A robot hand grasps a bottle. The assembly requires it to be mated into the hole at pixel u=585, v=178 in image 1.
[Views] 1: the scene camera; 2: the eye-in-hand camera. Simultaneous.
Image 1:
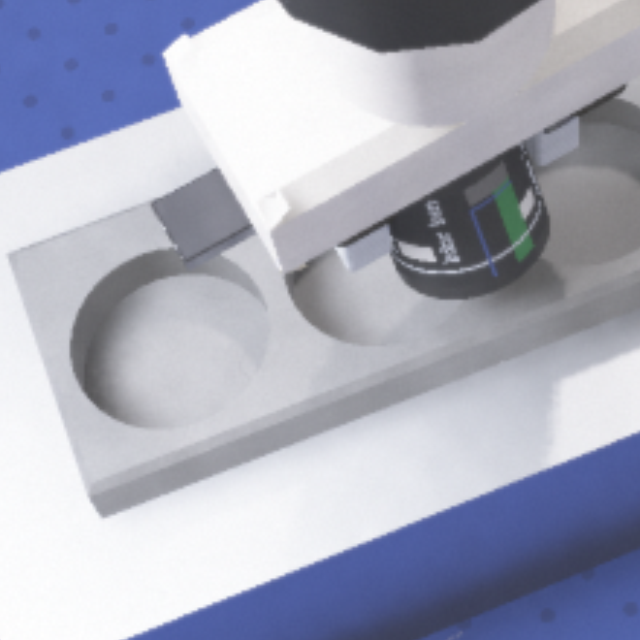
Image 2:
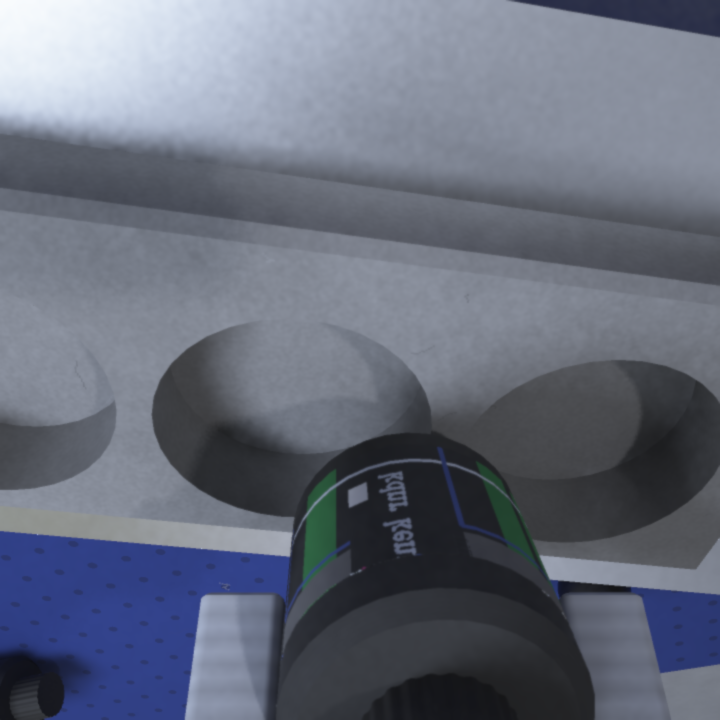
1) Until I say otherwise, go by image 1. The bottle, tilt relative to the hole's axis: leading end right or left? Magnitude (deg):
right, 5 degrees
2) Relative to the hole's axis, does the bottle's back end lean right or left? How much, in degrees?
left, 5 degrees
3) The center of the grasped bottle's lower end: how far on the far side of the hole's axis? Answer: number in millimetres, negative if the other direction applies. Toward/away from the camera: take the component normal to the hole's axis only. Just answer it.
-13.6
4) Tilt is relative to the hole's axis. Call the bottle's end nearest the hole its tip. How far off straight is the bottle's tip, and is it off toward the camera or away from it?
20°, toward the camera
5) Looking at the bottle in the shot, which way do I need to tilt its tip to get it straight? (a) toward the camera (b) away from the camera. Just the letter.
b
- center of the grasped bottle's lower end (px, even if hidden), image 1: x=474, y=246
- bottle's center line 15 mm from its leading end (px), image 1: x=455, y=195
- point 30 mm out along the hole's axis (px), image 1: x=574, y=113
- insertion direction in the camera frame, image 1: [-0.04, 0.48, 0.87]
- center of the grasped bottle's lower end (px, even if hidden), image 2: x=404, y=528
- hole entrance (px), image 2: x=589, y=461
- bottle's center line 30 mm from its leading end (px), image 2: x=428, y=677
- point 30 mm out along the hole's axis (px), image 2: x=649, y=648
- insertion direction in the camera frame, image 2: [-0.01, -0.65, 0.76]
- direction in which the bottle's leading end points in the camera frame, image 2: [-0.03, -0.34, 0.94]
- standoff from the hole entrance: 8.3 mm
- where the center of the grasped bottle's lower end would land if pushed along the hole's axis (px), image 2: x=401, y=484
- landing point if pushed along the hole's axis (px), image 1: x=478, y=263
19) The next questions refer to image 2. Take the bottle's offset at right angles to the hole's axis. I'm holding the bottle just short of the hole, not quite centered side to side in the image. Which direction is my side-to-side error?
Leftward.
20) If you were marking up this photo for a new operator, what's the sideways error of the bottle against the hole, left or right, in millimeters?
Left, 28.1 mm
